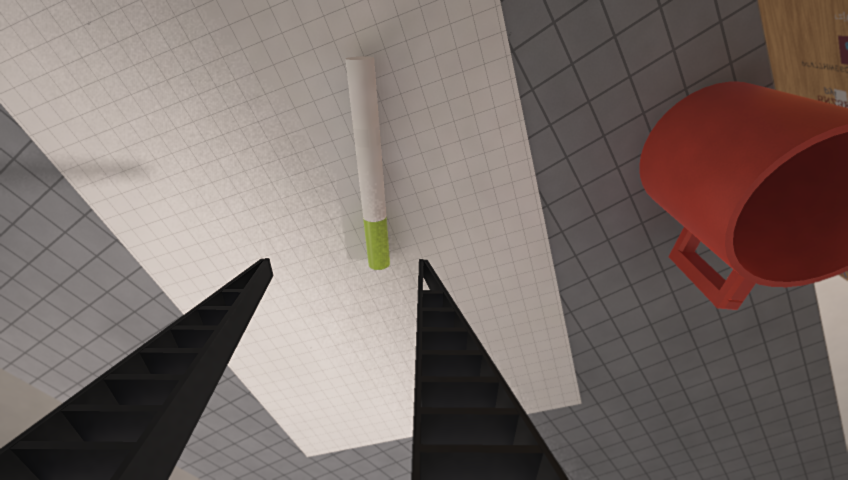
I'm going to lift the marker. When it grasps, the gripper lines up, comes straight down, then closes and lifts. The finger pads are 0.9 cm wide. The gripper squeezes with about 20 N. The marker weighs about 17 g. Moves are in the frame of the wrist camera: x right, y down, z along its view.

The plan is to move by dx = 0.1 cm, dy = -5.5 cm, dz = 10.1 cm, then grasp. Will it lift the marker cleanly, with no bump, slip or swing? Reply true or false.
true

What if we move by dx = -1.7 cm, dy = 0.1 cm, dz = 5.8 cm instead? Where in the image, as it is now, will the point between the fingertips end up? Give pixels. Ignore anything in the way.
(335, 262)

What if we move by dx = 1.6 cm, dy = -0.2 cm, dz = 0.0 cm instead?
(383, 263)
